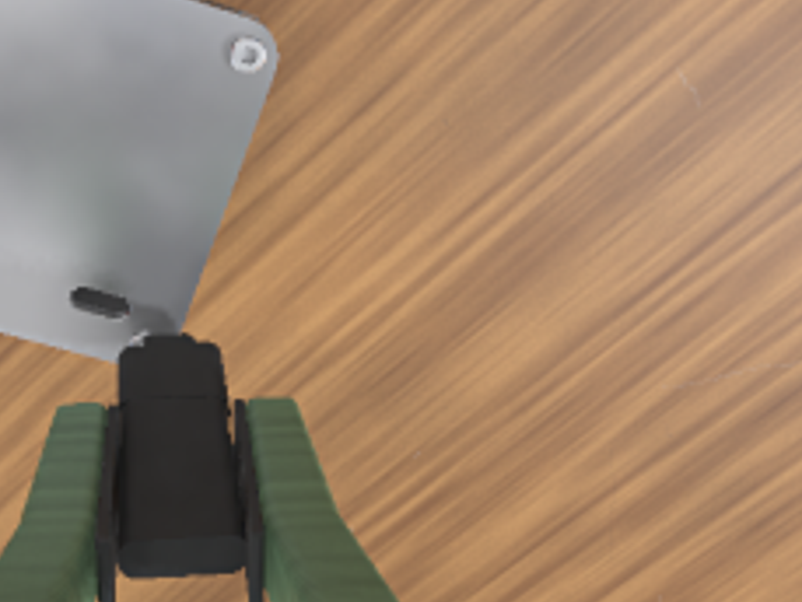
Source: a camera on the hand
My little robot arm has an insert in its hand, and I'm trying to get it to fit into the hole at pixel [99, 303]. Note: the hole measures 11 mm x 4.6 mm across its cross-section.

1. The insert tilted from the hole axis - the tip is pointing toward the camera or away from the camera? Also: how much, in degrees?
toward, 3°
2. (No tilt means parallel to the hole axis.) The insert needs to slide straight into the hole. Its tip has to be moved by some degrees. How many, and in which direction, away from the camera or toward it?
3 degrees, away from the camera.
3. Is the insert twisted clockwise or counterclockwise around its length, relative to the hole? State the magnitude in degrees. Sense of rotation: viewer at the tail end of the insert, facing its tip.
counterclockwise, 19°
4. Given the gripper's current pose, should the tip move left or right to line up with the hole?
left
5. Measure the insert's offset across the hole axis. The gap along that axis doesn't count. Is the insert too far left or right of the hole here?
right
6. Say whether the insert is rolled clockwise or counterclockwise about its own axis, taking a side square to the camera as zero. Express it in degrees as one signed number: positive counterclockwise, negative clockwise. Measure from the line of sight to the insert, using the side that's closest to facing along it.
-2
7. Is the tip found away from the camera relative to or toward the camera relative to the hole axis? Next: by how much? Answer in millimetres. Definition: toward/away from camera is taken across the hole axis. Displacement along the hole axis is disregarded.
away, 5.6 mm
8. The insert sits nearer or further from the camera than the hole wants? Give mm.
Further, 5.6 mm.
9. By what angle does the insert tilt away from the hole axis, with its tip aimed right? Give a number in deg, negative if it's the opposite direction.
-2
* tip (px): (168, 341)
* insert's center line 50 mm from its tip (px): (183, 550)
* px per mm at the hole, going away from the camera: 4.9
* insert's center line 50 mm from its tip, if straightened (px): (174, 534)
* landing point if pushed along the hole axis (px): (168, 333)
